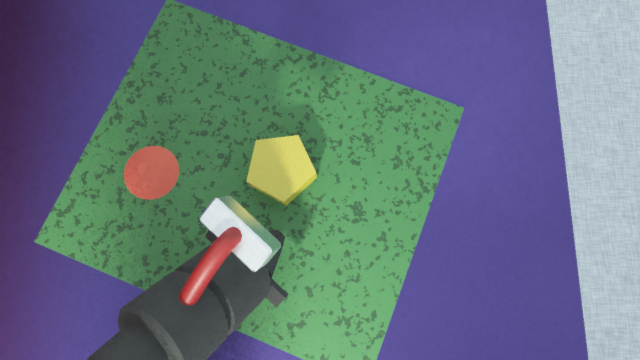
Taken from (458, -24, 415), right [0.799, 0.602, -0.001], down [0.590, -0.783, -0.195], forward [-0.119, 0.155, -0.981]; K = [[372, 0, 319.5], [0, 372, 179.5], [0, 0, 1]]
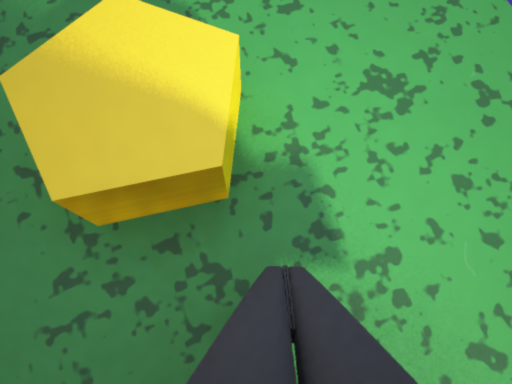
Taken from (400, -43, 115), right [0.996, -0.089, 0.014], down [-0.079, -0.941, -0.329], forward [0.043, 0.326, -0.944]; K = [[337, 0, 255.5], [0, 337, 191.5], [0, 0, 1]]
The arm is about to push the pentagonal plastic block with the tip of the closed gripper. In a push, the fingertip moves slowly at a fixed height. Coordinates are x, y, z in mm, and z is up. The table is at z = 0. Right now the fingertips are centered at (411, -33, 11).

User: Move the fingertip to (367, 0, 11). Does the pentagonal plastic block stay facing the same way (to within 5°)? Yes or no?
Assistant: No
